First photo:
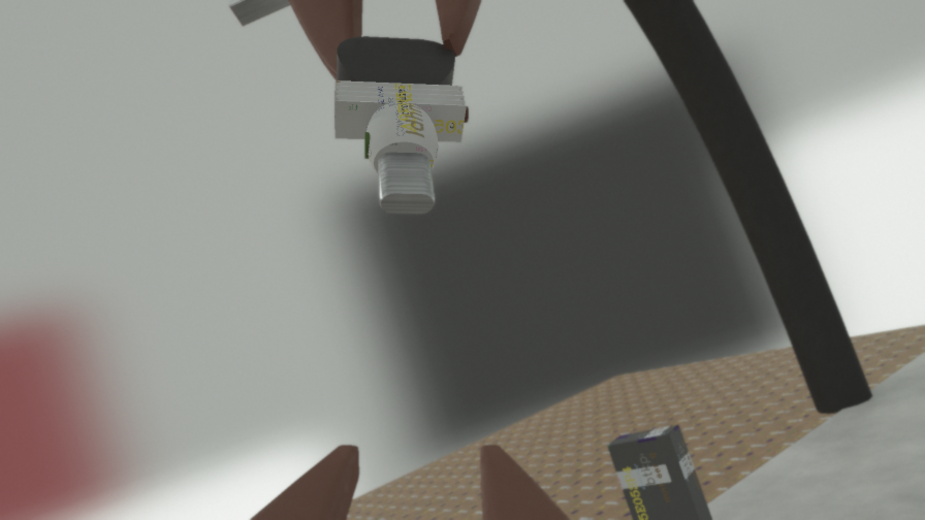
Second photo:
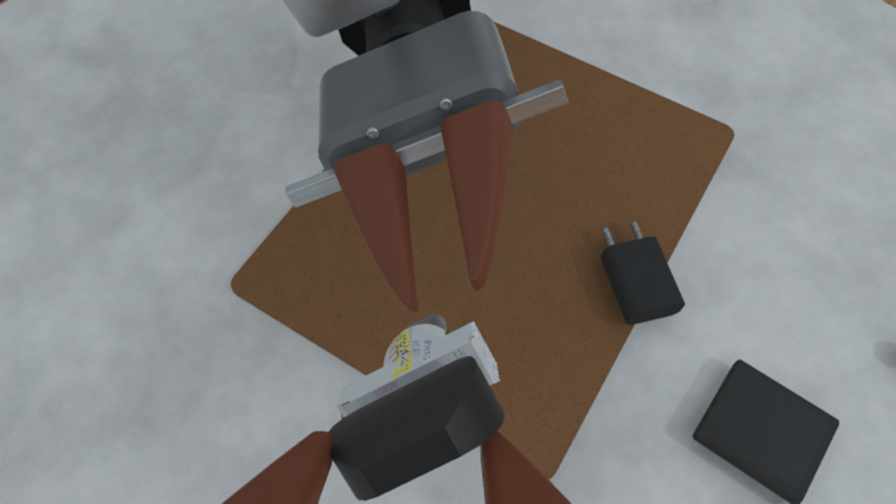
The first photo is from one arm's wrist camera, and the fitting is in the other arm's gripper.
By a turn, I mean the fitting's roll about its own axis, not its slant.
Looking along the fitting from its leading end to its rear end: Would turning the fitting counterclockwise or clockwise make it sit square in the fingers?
Counterclockwise

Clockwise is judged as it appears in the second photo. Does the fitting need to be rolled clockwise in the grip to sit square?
Yes

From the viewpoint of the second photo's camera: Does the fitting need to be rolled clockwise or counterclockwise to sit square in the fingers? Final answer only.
Clockwise

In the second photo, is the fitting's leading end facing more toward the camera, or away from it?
Away

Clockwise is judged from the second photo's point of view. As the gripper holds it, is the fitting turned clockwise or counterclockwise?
Counterclockwise
